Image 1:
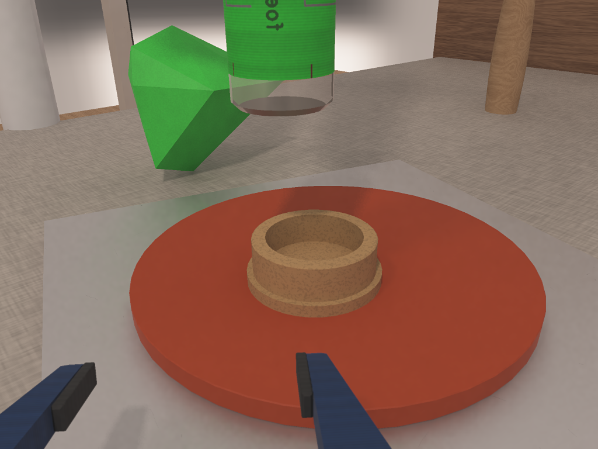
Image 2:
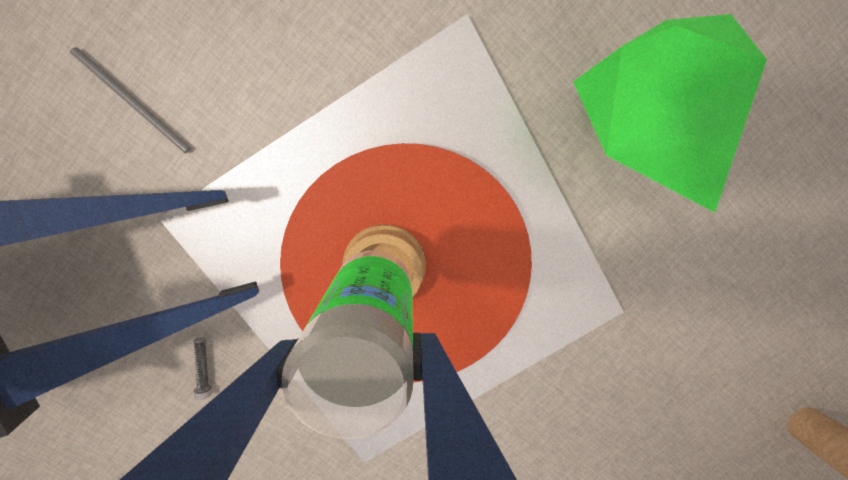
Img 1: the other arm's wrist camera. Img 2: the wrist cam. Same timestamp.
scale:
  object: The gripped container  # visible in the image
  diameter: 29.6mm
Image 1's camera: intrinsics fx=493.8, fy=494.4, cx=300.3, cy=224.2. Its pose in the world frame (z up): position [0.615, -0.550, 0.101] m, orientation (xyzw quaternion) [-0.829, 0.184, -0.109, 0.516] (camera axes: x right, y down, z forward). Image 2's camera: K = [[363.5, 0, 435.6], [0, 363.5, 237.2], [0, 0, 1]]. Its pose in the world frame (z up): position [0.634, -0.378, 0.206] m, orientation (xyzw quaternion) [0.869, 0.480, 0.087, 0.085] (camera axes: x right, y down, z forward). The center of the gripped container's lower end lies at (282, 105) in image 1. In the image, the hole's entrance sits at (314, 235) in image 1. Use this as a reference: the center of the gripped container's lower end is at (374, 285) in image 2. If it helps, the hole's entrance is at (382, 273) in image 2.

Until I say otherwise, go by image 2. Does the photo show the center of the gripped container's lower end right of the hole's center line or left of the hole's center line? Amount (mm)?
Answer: 2 mm left
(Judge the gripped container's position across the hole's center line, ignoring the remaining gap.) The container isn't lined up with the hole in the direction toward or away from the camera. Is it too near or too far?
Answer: Too near
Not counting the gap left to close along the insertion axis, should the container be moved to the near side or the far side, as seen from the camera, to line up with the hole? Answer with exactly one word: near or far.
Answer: far
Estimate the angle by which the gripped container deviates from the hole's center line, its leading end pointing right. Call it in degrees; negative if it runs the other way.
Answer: 0.0
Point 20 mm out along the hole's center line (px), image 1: (314, 177)
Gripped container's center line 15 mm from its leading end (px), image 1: (281, 50)
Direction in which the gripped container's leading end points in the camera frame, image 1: [0.01, 0.90, 0.44]
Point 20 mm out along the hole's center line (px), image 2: (379, 287)
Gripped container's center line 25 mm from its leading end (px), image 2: (367, 312)
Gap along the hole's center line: 42 mm
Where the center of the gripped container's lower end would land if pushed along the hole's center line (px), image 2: (382, 255)
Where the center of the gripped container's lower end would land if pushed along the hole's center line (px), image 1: (285, 233)
